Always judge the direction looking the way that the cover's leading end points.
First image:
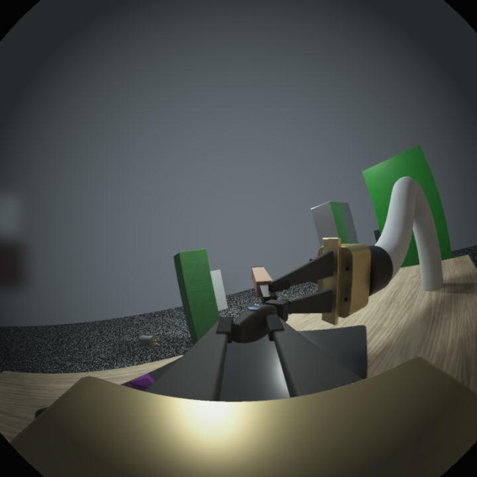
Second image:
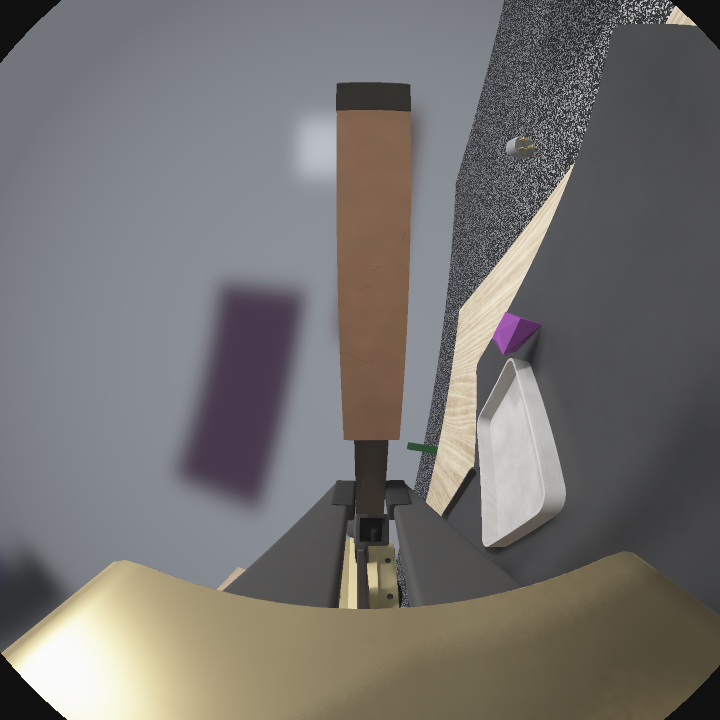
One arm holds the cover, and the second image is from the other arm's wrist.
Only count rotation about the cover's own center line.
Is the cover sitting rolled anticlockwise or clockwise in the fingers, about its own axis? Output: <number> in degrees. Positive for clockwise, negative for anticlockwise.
3
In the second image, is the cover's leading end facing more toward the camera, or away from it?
Toward
